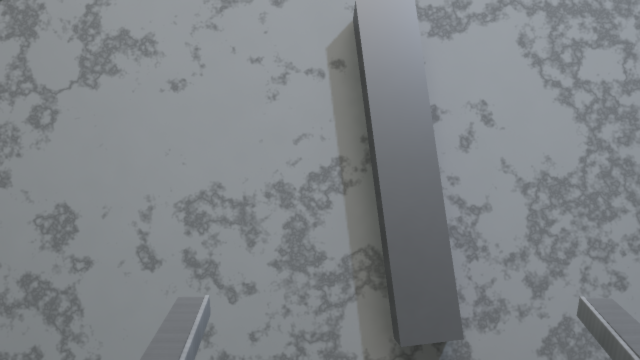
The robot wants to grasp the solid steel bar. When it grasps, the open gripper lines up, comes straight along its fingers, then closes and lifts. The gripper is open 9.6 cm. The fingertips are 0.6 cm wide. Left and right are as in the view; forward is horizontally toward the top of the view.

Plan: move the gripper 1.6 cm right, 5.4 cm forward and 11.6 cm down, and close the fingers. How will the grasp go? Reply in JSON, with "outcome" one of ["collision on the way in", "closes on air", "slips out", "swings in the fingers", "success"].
{"outcome": "success"}

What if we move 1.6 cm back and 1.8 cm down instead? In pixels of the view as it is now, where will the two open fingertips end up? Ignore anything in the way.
(221, 355) and (552, 357)
